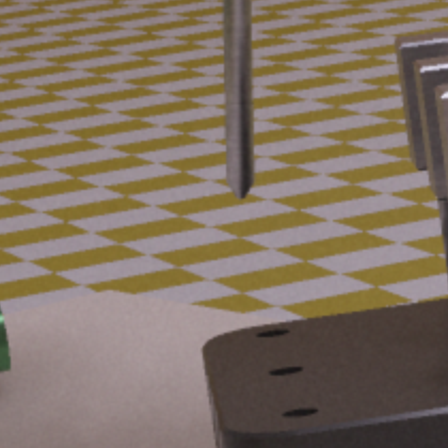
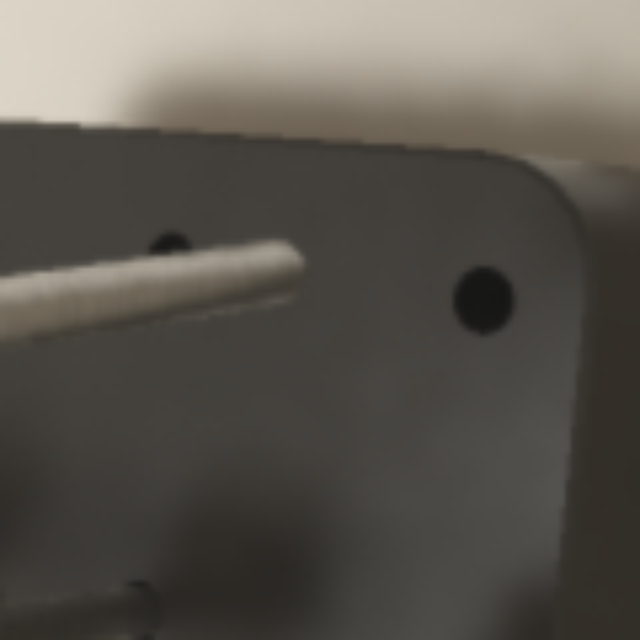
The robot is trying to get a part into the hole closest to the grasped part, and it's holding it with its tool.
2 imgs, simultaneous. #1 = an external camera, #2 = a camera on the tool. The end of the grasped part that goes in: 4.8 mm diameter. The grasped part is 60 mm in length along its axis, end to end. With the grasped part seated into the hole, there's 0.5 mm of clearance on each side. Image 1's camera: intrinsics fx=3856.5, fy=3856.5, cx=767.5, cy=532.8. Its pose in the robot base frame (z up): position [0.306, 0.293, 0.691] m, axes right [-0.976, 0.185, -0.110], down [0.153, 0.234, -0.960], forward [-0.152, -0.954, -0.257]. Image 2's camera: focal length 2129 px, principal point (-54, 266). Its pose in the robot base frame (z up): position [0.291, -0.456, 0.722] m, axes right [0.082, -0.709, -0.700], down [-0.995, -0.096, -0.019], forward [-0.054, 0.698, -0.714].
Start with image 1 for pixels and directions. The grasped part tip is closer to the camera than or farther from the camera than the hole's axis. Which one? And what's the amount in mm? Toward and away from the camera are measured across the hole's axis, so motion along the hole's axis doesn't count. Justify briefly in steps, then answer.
Image 1: tip at (241, 198), hole at (273, 333)
Image 2: tip at (301, 268), hole at (483, 300)
Let g be the gap along the axis, d the offset away from image 1's camera, and s the offset to the right in image 1
s ≈ -2.0 mm
In image 1 it looks 23.4 mm out along the axis: 0.98 g + 0.19 d = 23.4
In image 2 it looks 13.4 mm out along the axis: 0.5 g - 0.86 d + 0.11 s = 13.4
Solving: g = 24.2 mm, d = -1.8 mm
So: closer, 1.8 mm
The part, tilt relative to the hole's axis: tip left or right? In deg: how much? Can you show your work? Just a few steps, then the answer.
Tip at (241, 198)
30 mm back along its center line: (237, 22)
If it were straight, that would be at (215, 22)
The difference has a component of 22.1 px right
At about 6.01 px/mm, that's 22.1 / 6.01 = 3.7 mm
Its tail end leans asin(3.7 / 30) = 7° that way, so its tip points left
So: left, 7°
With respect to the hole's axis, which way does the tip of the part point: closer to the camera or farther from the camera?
farther
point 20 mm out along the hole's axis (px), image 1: (256, 219)
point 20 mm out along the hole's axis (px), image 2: (348, 298)
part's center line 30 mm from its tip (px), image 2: (15, 311)
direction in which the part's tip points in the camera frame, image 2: [0.75, -0.10, 0.66]
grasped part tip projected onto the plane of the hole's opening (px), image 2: (469, 273)
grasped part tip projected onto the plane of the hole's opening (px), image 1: (261, 336)
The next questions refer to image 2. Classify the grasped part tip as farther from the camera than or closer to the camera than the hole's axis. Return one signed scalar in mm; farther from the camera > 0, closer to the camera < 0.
1.4
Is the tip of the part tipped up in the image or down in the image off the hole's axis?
up
